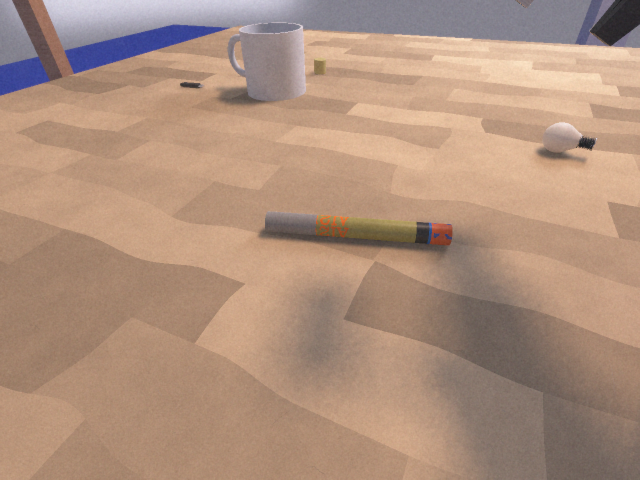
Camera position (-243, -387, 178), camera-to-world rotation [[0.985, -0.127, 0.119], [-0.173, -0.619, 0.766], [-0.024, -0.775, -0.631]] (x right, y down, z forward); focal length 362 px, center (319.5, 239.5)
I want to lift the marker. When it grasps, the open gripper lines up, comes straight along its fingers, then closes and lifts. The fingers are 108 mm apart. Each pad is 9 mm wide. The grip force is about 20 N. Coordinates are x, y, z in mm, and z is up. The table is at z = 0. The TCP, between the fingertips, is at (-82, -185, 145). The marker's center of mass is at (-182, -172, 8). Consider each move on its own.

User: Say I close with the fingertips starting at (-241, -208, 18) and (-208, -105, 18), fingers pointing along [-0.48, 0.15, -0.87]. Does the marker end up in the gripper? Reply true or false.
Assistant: false

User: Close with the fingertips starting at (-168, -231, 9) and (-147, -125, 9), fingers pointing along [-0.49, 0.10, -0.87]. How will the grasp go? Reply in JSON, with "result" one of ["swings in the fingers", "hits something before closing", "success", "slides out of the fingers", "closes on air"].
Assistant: {"result": "success"}

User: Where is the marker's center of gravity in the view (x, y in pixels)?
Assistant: (355, 227)

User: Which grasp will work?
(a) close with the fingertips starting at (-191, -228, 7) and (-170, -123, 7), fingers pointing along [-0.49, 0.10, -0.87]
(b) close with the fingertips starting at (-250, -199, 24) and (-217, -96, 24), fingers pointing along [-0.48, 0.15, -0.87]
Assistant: (a)

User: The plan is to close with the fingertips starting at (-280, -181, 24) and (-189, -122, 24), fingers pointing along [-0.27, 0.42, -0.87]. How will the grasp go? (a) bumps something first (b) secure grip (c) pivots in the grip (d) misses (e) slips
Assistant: d
